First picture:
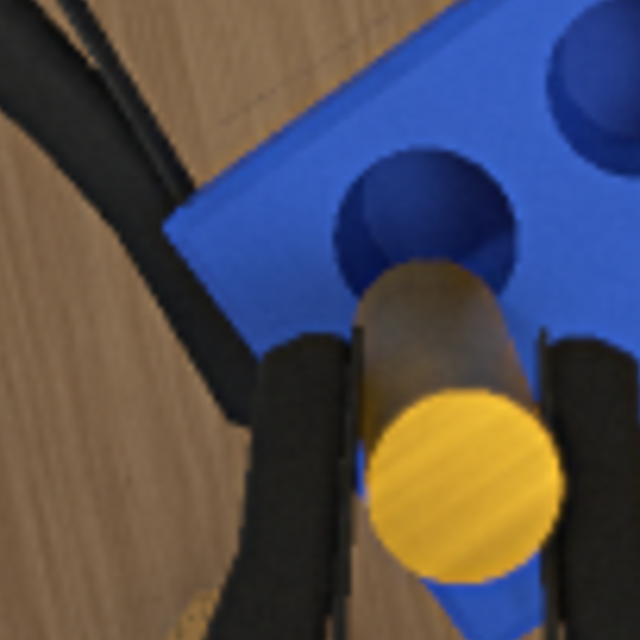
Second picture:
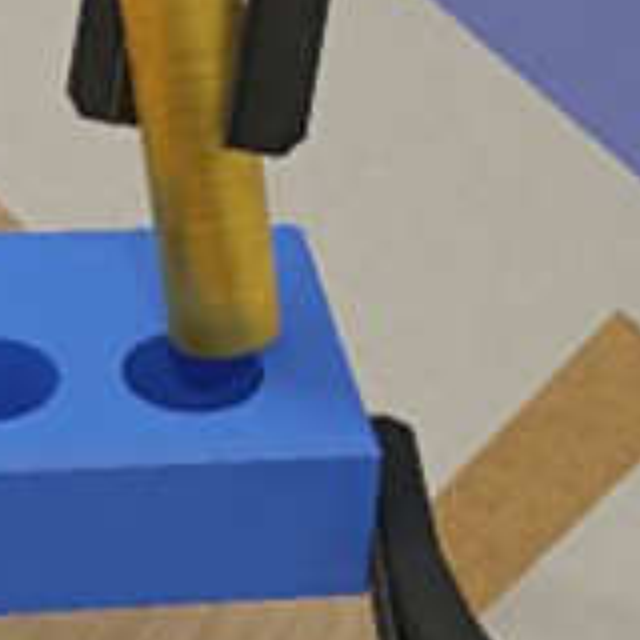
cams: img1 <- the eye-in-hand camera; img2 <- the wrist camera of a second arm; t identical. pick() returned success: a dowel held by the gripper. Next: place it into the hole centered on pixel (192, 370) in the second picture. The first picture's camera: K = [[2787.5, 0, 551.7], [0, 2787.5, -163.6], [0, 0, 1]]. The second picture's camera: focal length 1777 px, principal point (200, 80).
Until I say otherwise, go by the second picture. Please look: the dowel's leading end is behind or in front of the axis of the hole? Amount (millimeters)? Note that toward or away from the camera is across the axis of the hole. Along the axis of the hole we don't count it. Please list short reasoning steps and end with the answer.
The second picture: tip at (225, 327), hole at (192, 370)
The first picture: tip at (428, 334), hole at (426, 239)
Let g be the gap along the axis, d the offset away from the second picture's camera, and s the offset to the right in the second picture
s ≈ 2.7 mm
In the second picture it looks 4.0 mm out along the axis: 0.82 g + 0.57 d - 0.01 s = 4.0
In the first picture it looks 3.1 mm across the axis (right is positive): 0.82 d - 0.57 s = 3.1
Solving: g = 1.0 mm, d = 5.7 mm
=> Behind, 5.7 mm
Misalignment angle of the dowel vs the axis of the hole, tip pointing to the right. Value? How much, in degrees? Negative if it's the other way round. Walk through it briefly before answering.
Tip at (225, 327)
30 mm back along its center line: (185, 21)
If it were straight, that would be at (242, 24)
The difference has a component of 56.8 px to the left
At about 11.96 px/mm, that's 56.8 / 11.96 = 4.7 mm
Its rear end leans asin(4.7 / 30) = 9° that way, so its tip points to the right
=> 9
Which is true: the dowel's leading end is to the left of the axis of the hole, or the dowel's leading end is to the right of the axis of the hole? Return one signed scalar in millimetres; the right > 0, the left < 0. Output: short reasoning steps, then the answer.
Tip at (225, 327), hole at (192, 370)
Gap along the axis ≈ 0.9 mm
Pushed straight in, it lands at (224, 336)
Its miss has a component of 30.1 px to the right
Scale that way ≈ 11.19 px/mm
Offset = 30.1 / 11.19 = 2.7 mm
=> 2.7
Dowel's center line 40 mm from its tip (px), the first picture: (463, 484)
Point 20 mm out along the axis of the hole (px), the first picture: (389, 308)
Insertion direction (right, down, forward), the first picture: [0.07, -0.06, 1.00]
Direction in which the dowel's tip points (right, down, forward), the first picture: [-0.09, -0.02, 1.00]
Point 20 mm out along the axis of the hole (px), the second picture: (202, 170)
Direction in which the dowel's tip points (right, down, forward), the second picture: [0.12, 0.91, 0.39]
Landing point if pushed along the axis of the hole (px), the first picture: (429, 331)
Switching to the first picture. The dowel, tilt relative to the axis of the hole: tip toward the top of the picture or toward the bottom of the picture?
Down
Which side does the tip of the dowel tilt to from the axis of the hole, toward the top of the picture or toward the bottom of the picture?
Down
